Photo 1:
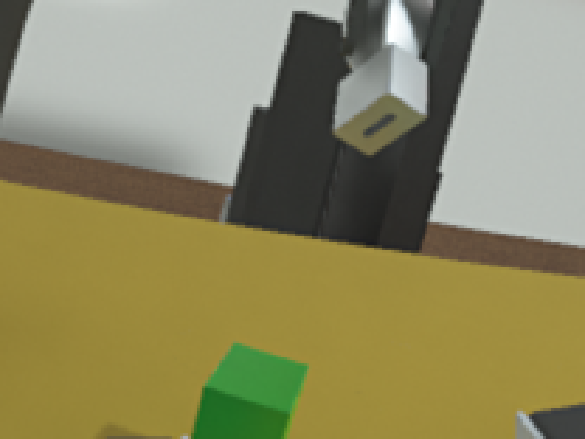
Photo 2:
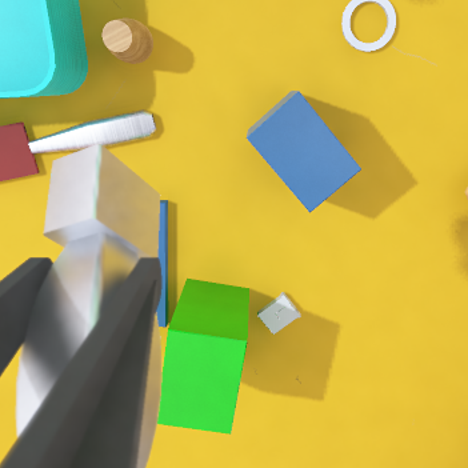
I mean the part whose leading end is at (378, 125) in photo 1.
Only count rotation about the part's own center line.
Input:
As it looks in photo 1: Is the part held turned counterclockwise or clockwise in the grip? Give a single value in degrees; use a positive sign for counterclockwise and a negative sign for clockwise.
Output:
-25
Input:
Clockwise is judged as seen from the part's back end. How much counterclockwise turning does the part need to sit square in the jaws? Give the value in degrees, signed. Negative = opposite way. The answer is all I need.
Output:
-25
